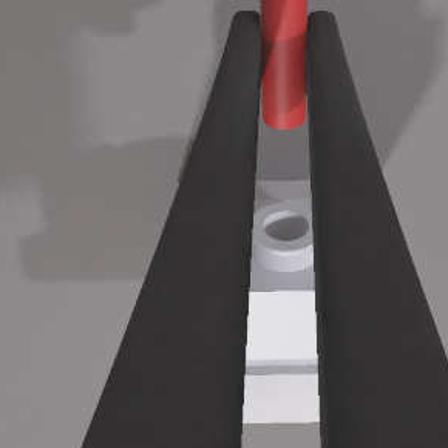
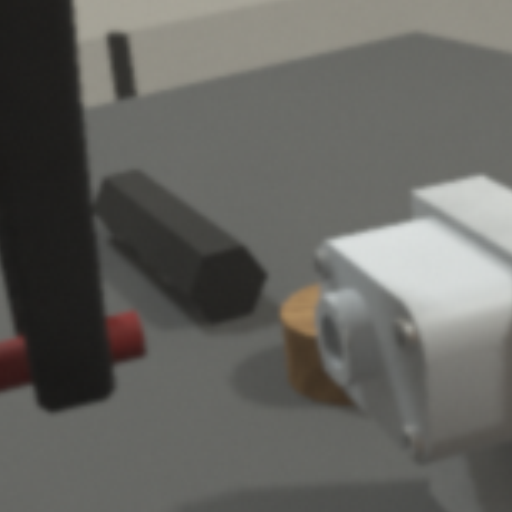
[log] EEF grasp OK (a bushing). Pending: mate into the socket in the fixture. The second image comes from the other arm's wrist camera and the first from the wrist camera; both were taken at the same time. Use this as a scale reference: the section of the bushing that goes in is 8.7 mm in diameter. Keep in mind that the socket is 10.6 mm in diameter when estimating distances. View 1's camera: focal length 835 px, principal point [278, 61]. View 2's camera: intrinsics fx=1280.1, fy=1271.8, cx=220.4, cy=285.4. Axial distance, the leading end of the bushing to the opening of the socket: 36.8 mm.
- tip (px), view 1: [284, 117]
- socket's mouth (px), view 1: [286, 225]
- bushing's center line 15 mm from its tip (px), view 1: [283, 50]
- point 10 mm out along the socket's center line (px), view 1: [286, 190]
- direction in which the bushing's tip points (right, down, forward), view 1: [0.01, 0.88, 0.48]
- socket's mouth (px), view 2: [332, 341]
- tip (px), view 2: [139, 334]
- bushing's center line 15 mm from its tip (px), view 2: [57, 353]
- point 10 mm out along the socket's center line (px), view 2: [283, 353]
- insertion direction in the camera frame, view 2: [0.94, -0.22, 0.24]
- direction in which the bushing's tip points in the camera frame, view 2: [0.94, -0.22, 0.25]
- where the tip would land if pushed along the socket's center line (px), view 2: [328, 288]
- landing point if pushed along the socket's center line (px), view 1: [283, 259]

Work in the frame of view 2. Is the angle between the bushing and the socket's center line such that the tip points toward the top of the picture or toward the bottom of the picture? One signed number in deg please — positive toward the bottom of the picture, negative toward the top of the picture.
0

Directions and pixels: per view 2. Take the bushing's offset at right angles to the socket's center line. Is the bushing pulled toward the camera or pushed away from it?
pulled

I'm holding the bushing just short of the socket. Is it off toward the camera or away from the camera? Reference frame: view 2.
It's off toward the camera.

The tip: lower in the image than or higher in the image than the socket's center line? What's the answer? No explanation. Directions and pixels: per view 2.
higher

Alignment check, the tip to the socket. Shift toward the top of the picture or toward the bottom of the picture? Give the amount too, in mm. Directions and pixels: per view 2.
9.8 mm down

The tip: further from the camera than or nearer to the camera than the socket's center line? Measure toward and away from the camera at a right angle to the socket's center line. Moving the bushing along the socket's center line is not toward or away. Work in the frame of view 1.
nearer

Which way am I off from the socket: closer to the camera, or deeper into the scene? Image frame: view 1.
Closer to the camera.
